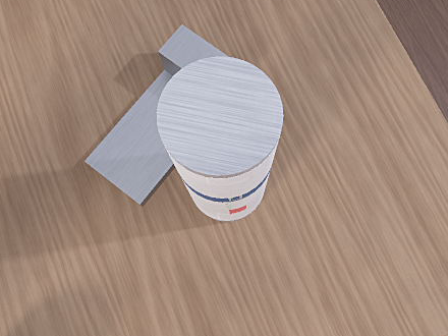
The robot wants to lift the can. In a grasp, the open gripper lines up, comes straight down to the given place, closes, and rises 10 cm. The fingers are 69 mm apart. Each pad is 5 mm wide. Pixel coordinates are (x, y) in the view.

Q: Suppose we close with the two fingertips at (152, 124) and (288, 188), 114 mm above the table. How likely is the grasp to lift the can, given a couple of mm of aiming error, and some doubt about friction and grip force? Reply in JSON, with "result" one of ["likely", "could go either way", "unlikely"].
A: {"result": "could go either way"}
